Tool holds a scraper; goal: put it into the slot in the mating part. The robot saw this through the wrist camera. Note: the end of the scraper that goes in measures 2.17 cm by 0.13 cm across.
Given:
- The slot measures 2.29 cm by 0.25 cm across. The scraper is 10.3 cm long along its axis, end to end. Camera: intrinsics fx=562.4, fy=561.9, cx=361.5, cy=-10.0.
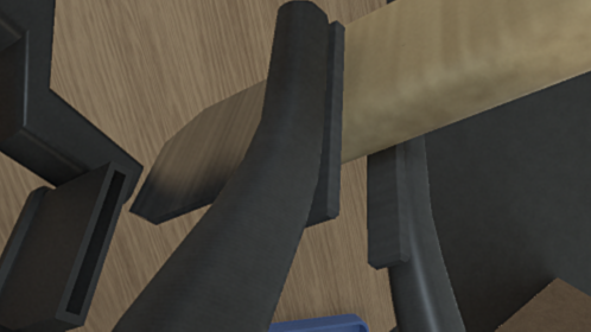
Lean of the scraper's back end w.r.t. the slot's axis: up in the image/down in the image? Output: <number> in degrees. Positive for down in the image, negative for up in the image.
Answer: 0.0

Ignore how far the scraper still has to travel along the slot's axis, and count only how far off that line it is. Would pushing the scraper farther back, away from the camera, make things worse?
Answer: Yes

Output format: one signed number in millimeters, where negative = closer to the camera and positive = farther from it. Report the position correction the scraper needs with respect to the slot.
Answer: -3

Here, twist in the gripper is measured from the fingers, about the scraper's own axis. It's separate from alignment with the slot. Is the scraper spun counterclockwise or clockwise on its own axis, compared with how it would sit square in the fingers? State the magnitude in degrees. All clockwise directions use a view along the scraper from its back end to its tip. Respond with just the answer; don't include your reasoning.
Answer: Clockwise, 11.8 degrees

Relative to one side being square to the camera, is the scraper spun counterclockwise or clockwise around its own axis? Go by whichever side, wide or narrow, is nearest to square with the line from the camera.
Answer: Counterclockwise

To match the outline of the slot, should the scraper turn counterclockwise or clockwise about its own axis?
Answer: Counterclockwise

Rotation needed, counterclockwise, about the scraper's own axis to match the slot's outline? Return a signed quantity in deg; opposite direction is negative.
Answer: 11.8

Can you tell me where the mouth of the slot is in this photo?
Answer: (98, 236)

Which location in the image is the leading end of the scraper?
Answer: (148, 176)

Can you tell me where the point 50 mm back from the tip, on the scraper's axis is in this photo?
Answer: (408, 61)

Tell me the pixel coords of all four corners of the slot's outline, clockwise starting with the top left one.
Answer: (114, 169), (126, 175), (79, 315), (65, 311)

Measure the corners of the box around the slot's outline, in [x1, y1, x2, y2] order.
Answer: [65, 169, 126, 315]

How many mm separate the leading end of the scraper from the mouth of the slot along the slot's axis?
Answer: 11 mm

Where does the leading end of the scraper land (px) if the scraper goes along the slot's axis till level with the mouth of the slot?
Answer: (105, 195)

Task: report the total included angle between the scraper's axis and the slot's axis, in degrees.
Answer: 0.0 degrees
